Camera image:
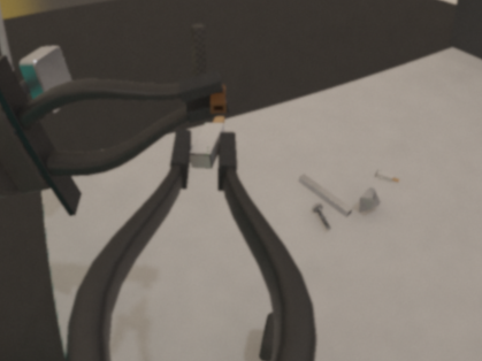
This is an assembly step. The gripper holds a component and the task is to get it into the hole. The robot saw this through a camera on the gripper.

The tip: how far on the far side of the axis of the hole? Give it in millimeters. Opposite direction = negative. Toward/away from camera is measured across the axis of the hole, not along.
0.3
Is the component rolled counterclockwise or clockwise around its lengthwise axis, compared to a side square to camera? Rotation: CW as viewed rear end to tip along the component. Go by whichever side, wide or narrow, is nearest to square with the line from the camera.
Counterclockwise
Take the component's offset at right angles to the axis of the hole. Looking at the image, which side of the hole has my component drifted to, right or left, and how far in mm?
Right, 1.4 mm
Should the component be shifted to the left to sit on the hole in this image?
Yes
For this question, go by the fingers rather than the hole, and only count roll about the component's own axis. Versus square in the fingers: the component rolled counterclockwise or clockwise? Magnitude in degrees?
Hard to tell from this view: probably between 8 degrees counterclockwise and 43 degrees counterclockwise. I'd look again from closer, or from another side.
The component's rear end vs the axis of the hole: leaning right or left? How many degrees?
Left, 14 degrees
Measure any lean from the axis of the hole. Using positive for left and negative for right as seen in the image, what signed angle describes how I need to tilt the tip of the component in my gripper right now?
14°
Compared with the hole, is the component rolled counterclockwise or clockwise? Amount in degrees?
Unclear from this view: somewhere between 16 degrees clockwise and 19 degrees counterclockwise. A closer look or another angle would help.
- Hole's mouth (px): (218, 108)
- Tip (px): (220, 118)
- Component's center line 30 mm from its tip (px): (204, 152)
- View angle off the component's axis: 36 degrees
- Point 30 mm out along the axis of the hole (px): (218, 140)
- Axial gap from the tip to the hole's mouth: 9.2 mm
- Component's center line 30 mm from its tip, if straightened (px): (221, 152)
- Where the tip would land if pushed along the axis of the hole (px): (220, 108)
